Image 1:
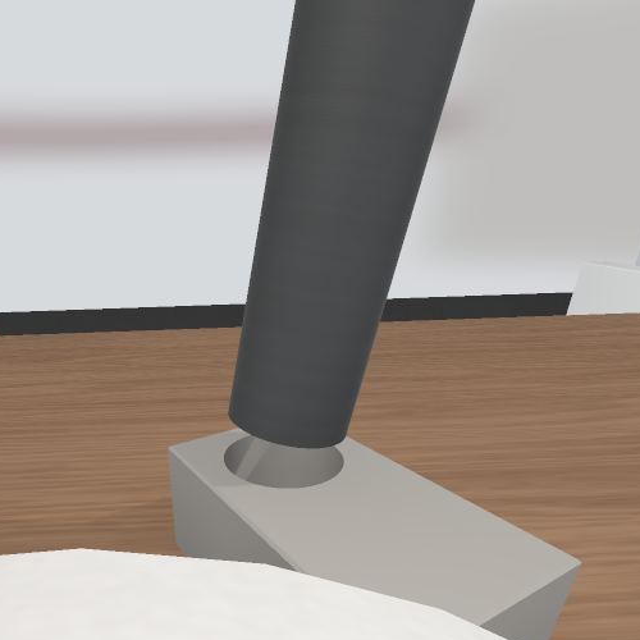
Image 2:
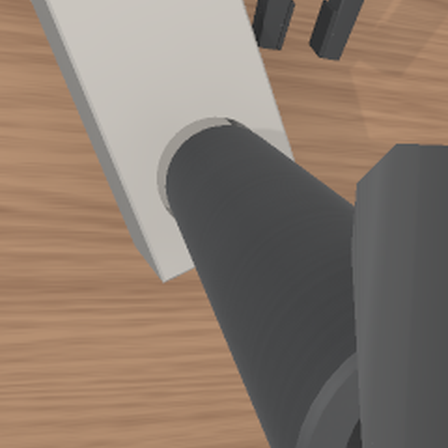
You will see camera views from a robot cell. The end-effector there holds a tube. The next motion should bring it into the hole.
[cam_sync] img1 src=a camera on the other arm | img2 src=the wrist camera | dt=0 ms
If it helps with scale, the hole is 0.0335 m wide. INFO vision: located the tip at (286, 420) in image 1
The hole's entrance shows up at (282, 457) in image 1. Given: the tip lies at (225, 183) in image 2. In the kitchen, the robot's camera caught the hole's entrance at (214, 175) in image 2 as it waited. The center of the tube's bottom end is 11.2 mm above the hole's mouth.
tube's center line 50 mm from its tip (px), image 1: (333, 215)
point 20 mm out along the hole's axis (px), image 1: (285, 389)
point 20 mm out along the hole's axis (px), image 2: (238, 191)
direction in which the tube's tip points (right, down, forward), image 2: [-0.26, -0.22, 0.94]
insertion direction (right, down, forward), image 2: [-0.41, -0.23, 0.88]
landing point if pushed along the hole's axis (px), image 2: (212, 175)
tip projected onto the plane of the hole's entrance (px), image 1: (285, 456)
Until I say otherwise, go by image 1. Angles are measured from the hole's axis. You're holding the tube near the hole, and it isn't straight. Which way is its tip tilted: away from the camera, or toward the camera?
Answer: toward
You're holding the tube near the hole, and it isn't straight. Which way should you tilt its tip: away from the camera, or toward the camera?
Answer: away
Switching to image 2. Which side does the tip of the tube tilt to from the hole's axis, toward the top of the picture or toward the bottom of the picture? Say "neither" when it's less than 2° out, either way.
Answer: neither
